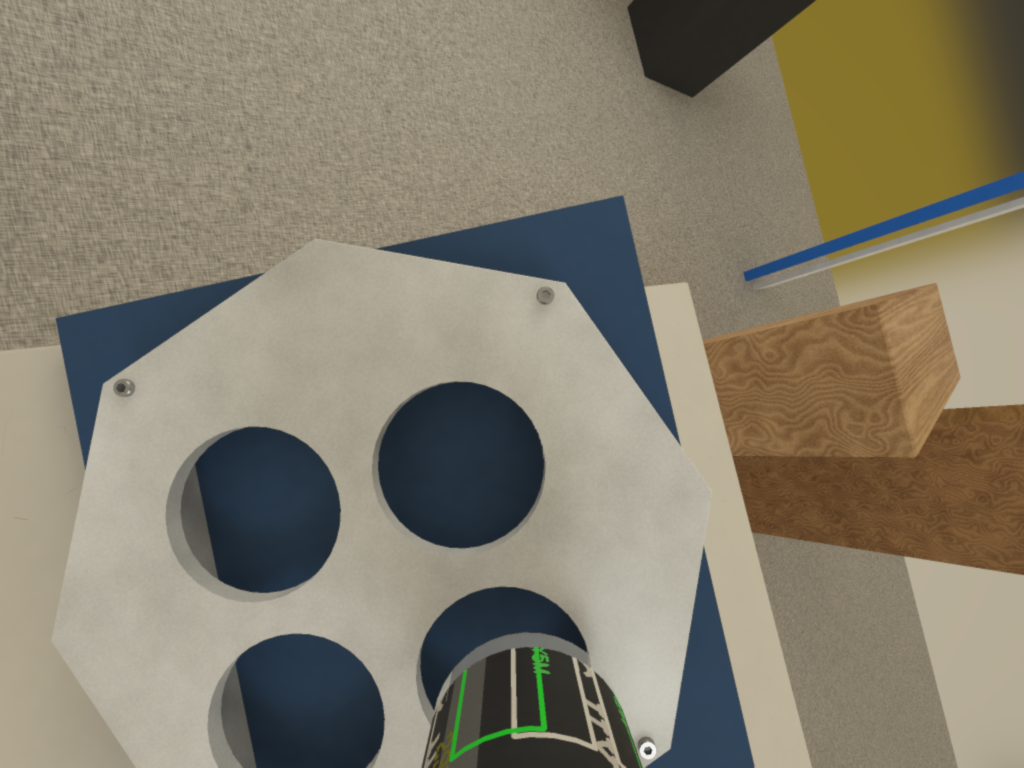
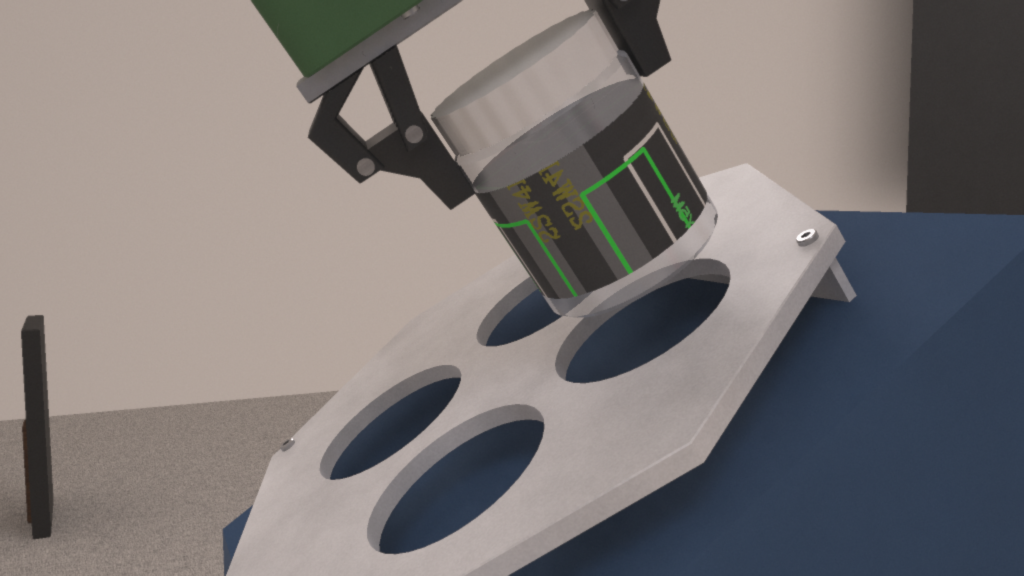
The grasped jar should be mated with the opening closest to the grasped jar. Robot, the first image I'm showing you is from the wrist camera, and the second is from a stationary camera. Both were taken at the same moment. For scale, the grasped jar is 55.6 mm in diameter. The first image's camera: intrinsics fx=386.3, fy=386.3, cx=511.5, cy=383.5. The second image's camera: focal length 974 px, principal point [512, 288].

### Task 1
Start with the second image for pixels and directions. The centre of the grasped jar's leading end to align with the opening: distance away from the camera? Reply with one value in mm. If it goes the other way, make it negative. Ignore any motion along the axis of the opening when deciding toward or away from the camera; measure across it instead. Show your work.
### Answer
The second image: leading end at [634, 262], opening at [639, 318]
The first image: leading end at [527, 721], opening at [503, 675]
Let g be the gap along the axis, d the offset away from the second image's camera, and s the offset to the right in the second image
s ≈ 7.5 mm
In the second image it looks 14.6 mm out along the axis: 0.92 g + 0.38 d - 0.01 s = 14.6
In the first image it looks 10.9 mm out along the axis: 0.58 g - 0.81 d + 0.11 s = 10.9
Solving: g = 16.3 mm, d = -0.8 mm
Answer: 0.8
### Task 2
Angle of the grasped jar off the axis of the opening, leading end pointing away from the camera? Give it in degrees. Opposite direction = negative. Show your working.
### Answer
Leading end at [634, 262]
50 mm back along its center line: [545, 118]
If it were straight, that would be at [544, 118]
The difference has a component of 0.6 px toward the camera
At about 0.61 px/mm, that's 0.6 / 0.61 = 1.0 mm
Its rear end leans asin(1.0 / 50) = 1° that way, so its leading end points away from the camera
Answer: 1
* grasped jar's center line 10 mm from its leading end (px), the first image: [529, 754]
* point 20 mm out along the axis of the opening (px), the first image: [502, 726]
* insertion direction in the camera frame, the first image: [-0.01, 0.02, 1.00]
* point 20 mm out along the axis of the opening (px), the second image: [605, 264]
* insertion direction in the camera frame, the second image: [0.54, 0.79, 0.29]
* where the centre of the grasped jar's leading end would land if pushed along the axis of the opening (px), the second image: [662, 305]
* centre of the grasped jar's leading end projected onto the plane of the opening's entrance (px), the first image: [525, 681]
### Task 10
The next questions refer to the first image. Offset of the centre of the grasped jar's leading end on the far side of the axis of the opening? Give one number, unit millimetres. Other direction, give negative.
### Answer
2.1
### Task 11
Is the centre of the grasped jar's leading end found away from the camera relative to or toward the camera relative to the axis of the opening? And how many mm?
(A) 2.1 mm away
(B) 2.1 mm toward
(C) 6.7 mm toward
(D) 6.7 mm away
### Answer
A
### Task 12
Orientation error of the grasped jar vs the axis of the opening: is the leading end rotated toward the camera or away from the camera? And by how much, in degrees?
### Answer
1° toward
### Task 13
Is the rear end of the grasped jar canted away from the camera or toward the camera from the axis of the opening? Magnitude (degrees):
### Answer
1° away
